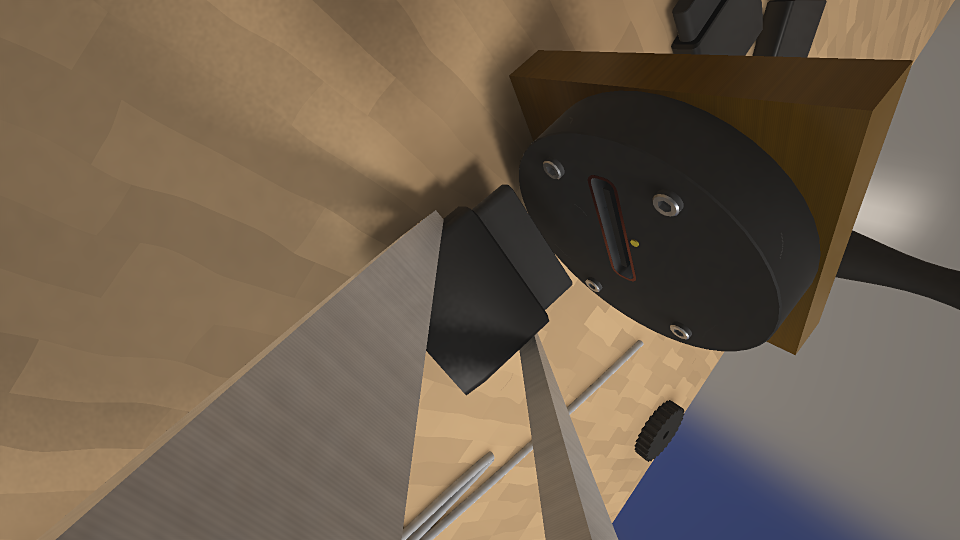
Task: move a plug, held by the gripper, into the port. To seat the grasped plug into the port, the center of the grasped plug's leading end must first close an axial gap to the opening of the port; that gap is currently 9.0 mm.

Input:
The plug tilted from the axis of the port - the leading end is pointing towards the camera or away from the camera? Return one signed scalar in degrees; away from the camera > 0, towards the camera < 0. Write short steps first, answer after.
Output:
If it were straight, the plug would be seen about 69° from end-on
It's seen about 70° from end-on
Its back end leans 70 - 69 = 1° away from the camera, so its leading end points towards the camera
=> -1

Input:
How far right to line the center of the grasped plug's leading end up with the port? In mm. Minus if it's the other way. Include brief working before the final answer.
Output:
Leading end at (538, 236), port at (614, 234)
Gap along the axis ≈ 9.0 mm
Pushed straight in, it lands at (560, 214)
Its miss has a component of 51.9 px left
Scale that way ≈ 3.92 px/mm
Offset = 51.9 / 3.92 = 13.2 mm
=> 13.2

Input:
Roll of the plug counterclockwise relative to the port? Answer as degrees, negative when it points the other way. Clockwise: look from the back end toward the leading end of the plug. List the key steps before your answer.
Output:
Across its leading end, its midline runs from (504, 183) to (569, 283)
Matched to the port, that would run from (519, 187) to (554, 276)
So it's rolled about 23° counterclockwise
=> 23

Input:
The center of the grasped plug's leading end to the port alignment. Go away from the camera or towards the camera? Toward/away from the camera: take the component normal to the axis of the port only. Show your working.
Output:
Leading end at (538, 236), port at (614, 234)
Gap along the axis ≈ 9.0 mm
Pushed straight in, it lands at (560, 214)
Its miss has a component of 21.2 px away from the camera
Scale that way ≈ 1.81 px/mm
Offset = 21.2 / 1.81 = 11.7 mm
=> Towards

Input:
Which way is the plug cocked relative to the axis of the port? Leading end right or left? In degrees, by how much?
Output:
Right, 4 degrees
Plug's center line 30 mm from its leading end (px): (454, 310)
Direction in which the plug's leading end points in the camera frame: [0.74, -0.64, 0.19]
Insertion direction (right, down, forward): [0.69, -0.69, 0.21]
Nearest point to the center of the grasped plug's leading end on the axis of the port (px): (590, 259)
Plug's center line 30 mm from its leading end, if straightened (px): (460, 316)
